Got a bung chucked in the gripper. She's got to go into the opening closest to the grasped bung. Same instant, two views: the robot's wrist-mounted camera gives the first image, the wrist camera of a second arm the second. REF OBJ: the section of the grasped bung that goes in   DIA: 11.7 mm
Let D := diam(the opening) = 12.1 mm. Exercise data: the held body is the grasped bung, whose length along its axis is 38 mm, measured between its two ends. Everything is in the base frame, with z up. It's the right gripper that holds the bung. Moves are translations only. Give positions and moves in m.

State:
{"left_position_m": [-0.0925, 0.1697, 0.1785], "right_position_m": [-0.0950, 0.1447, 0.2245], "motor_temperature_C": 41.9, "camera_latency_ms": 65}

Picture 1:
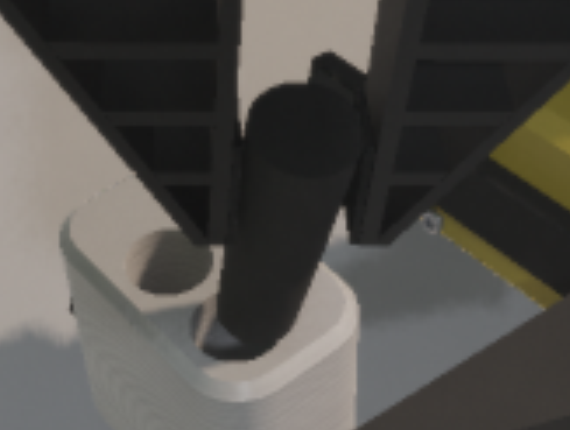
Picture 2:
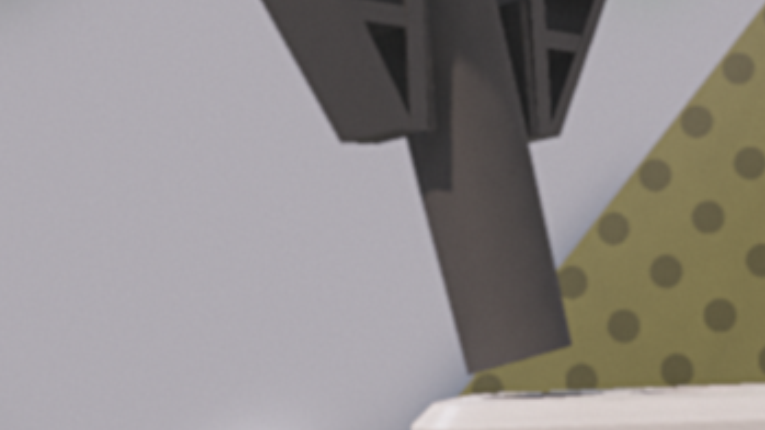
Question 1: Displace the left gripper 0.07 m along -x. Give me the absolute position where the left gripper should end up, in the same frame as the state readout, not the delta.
[-0.1625, 0.1697, 0.1785]

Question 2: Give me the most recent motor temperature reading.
41.9 C
